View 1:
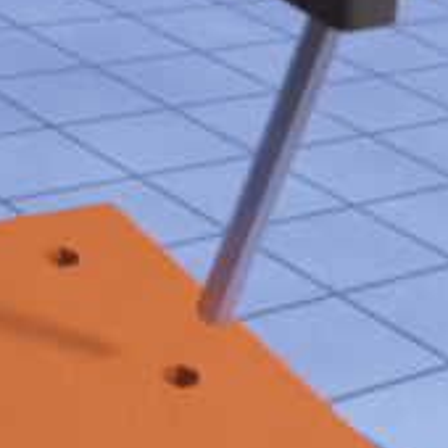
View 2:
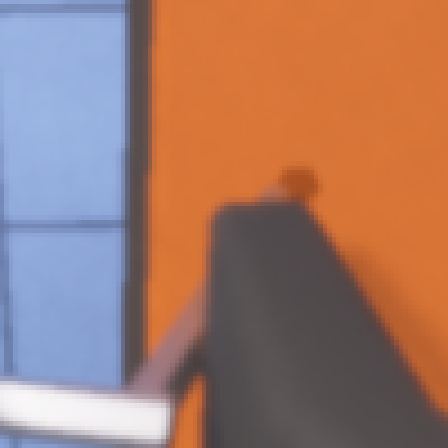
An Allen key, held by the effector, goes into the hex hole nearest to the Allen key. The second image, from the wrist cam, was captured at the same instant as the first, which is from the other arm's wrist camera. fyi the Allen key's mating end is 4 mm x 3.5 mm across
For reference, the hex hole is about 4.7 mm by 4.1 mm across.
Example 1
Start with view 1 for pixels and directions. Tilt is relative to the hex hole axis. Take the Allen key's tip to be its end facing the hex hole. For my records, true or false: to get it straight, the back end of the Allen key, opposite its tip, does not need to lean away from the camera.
True

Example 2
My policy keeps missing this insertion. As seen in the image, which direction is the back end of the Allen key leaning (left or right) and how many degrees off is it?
Right, 9.1 degrees

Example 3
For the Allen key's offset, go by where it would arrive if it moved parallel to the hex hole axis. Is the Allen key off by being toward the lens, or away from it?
Away from the lens, 1 mm.

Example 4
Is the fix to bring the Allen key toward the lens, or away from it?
Toward the lens, 1 mm.

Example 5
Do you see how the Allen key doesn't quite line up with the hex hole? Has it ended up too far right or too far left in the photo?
It's ended up too far right.

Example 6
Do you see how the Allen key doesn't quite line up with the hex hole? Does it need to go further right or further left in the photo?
It needs to go further left.

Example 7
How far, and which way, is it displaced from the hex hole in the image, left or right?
2 mm right
